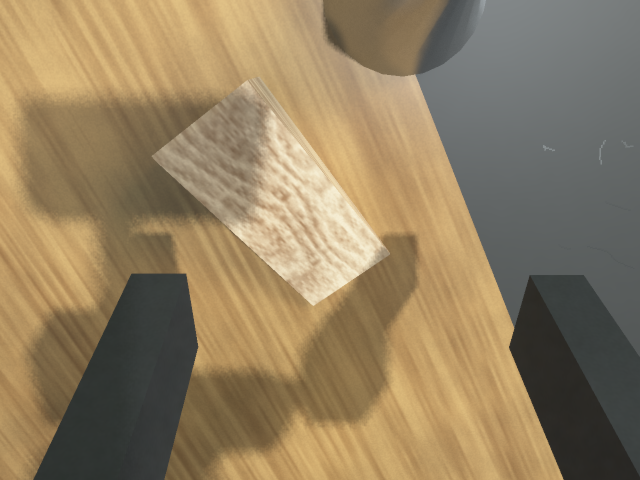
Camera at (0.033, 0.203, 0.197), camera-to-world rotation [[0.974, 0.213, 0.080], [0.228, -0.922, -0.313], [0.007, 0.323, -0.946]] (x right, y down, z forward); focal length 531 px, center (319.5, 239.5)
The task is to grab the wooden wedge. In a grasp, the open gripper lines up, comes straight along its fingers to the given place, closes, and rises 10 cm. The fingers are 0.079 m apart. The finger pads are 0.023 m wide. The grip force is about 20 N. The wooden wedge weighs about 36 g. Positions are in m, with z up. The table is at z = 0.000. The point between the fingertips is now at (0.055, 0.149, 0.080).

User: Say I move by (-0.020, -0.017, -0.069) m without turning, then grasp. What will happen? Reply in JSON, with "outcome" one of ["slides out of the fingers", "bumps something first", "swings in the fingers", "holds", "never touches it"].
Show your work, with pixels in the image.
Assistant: Open fingertips: (173, 256) and (384, 257)
Their height above the table: 0.011 m
Way in: clear.
The fingers overlap it by 0.006 m from their tips.
They meet a corner or a slope.
That's too steep for friction to hold.
Answer: {"outcome": "slides out of the fingers"}

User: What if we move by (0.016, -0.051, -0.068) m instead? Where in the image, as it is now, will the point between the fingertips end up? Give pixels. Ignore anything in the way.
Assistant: (351, 355)
